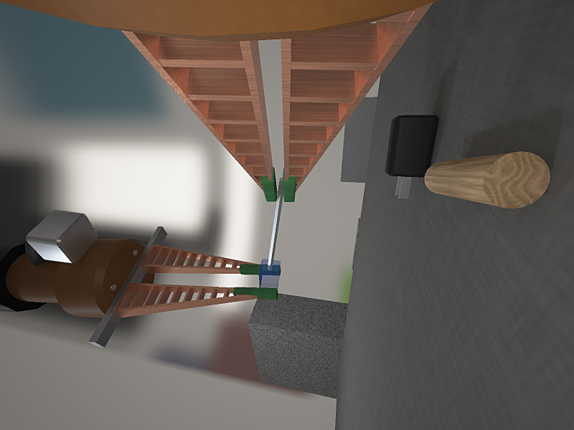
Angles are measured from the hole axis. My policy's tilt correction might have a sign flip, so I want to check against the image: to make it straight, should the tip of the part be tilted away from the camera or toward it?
The tip should be tilted away from the camera.
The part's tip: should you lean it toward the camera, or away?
away
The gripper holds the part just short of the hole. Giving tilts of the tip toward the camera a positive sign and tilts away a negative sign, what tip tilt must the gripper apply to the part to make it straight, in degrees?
-12°
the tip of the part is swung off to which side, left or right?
left
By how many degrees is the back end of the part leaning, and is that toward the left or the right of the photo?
4°, toward the right.
